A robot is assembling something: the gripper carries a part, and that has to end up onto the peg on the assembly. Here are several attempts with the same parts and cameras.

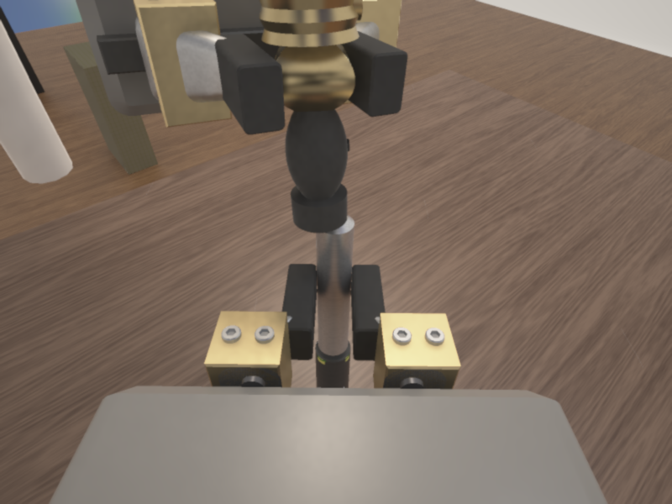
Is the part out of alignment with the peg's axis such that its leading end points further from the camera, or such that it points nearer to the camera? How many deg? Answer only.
Nearer, 1.2°
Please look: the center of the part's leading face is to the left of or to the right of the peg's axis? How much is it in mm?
Left, 4 mm
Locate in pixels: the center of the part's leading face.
(320, 217)
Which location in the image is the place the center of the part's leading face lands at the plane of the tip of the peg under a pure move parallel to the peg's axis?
(320, 220)

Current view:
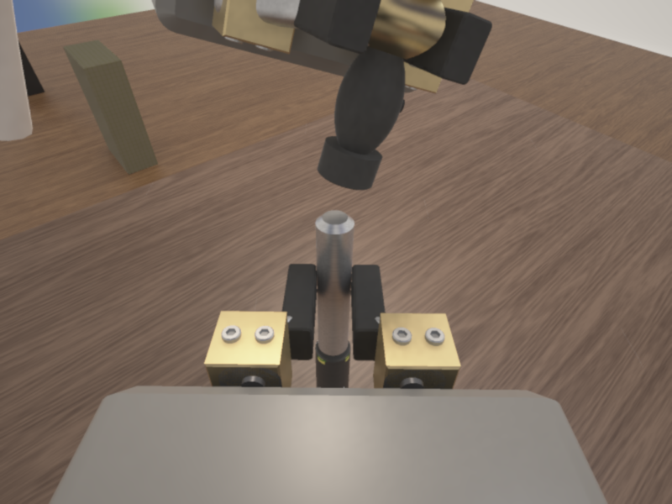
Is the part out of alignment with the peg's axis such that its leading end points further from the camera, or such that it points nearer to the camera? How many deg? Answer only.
Nearer, 8.2°
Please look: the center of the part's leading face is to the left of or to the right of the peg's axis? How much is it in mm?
Right, 2 mm
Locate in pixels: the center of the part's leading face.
(344, 177)
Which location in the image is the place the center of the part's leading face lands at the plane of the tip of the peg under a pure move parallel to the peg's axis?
(343, 218)

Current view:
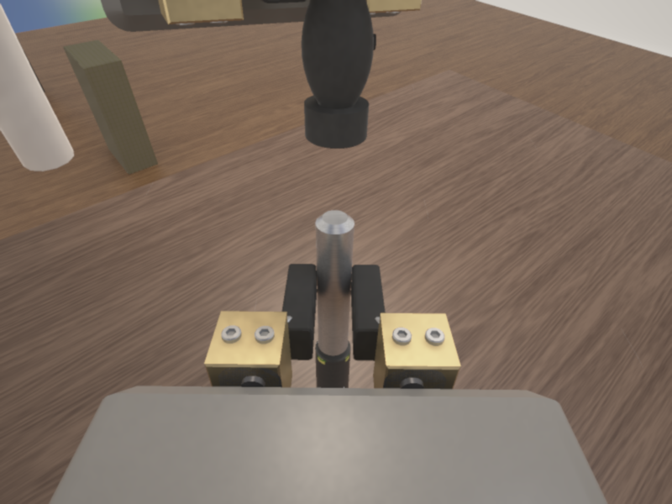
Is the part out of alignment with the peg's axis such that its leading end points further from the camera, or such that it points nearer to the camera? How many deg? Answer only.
0.0°
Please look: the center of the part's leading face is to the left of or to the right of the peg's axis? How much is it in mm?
0 mm
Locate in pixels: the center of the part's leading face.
(335, 136)
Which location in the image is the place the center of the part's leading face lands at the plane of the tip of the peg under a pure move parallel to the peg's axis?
(334, 217)

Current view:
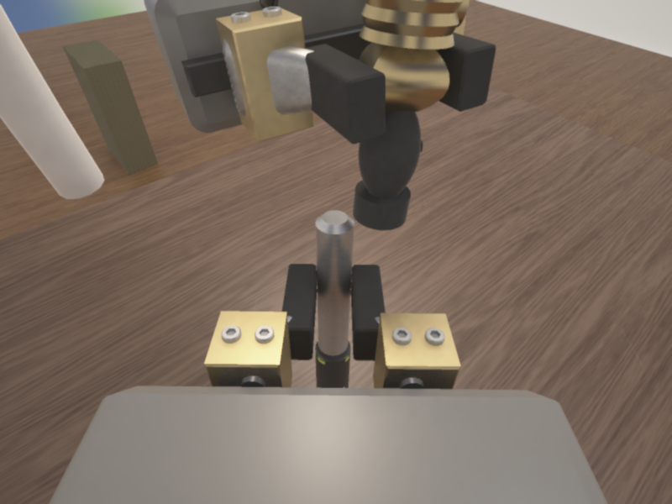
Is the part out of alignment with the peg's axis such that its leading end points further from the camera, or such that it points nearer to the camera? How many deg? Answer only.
Nearer, 1.4°
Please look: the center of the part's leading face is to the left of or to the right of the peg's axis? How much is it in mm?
Right, 13 mm
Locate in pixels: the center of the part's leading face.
(379, 215)
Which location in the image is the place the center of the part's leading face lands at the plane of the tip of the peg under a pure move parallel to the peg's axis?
(379, 217)

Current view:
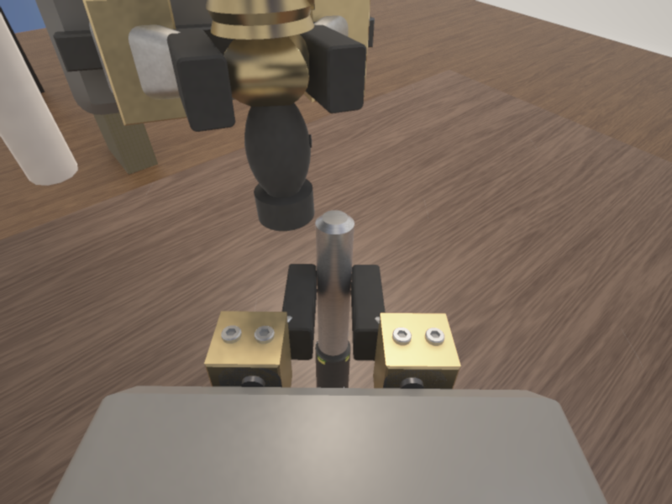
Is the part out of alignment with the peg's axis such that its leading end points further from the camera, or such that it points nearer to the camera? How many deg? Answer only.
Further, 0.8°
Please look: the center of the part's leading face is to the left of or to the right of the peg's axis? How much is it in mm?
Left, 14 mm
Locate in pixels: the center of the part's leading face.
(286, 215)
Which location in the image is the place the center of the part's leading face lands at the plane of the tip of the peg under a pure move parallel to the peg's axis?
(287, 224)

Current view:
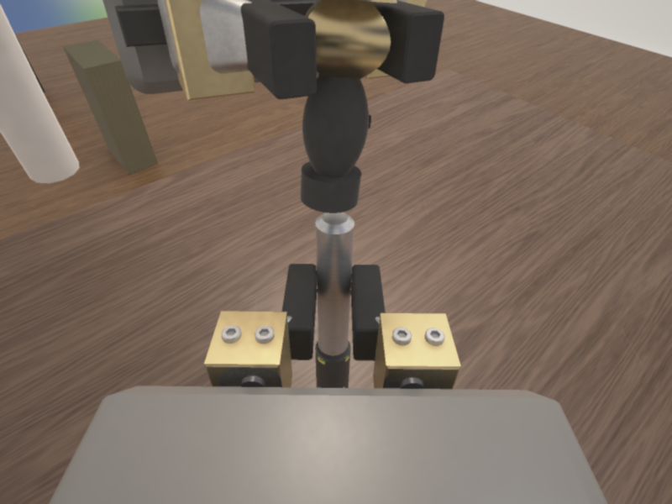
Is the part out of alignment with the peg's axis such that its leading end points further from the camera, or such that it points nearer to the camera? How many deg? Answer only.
Nearer, 4.5°
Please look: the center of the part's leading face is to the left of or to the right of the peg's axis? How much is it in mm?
Left, 2 mm
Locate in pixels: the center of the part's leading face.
(329, 199)
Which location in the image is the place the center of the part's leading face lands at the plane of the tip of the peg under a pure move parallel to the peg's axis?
(329, 225)

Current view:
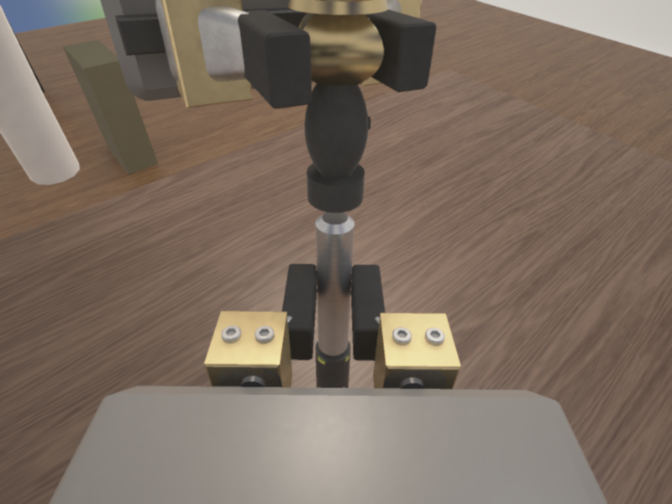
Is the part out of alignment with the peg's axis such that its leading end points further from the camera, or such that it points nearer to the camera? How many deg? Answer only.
0.0°
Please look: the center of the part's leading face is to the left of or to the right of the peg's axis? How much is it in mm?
0 mm
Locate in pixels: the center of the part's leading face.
(335, 198)
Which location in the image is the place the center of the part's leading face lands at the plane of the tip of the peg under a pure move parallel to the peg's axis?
(335, 217)

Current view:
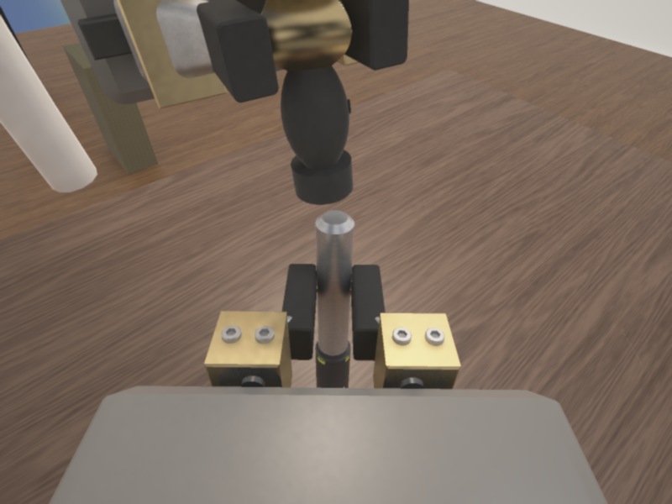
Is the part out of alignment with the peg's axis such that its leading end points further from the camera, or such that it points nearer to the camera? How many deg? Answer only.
Further, 2.6°
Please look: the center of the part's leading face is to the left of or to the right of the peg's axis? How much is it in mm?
Left, 3 mm
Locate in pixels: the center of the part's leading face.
(324, 188)
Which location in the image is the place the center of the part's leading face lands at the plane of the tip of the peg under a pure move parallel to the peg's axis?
(324, 222)
